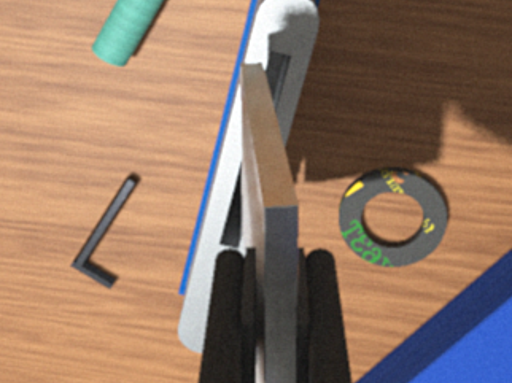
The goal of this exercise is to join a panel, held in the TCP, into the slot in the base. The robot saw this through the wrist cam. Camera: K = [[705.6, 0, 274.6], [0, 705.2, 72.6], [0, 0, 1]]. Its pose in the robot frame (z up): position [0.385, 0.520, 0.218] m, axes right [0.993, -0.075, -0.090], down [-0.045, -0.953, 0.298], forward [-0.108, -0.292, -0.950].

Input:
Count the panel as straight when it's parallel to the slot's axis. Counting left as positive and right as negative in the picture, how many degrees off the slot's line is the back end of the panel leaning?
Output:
-5.8°
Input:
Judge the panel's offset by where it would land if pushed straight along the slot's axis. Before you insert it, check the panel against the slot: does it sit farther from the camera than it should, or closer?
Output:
Closer
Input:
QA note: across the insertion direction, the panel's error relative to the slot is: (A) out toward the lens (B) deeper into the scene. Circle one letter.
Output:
A
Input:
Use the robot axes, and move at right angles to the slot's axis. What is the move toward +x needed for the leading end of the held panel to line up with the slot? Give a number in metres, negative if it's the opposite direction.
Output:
-0.0002
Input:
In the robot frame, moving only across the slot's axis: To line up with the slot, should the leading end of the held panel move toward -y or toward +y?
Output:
-y
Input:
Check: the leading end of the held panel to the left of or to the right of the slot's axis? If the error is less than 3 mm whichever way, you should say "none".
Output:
none
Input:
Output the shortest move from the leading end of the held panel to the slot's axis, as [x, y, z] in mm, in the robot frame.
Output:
[-0.2, -1.6, 0.0]
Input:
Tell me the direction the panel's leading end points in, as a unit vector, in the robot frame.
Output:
[-0.19, 0.06, -0.98]
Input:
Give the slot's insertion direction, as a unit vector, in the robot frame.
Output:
[-0.09, 0.03, -1.00]
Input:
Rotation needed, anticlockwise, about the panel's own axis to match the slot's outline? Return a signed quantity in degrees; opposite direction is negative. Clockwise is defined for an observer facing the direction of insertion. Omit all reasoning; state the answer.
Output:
-14.3
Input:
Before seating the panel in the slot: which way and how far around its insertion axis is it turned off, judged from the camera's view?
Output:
counterclockwise 14.3°
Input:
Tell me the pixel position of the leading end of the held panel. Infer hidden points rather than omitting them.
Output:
(252, 173)
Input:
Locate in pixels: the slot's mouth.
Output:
(253, 154)
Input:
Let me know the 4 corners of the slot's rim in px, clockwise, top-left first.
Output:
(269, 50), (291, 55), (238, 249), (218, 244)
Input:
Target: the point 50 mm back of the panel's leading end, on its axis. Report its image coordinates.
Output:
(269, 288)
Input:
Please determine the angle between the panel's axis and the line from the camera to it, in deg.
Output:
28.1°
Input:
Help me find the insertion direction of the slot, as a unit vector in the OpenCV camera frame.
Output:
[0.00, -0.32, 0.95]
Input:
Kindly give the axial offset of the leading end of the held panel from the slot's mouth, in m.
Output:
0.0150 m
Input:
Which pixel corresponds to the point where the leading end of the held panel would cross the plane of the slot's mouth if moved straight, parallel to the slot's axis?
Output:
(253, 149)
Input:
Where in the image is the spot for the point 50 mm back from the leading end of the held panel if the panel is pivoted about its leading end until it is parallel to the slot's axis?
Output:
(244, 285)
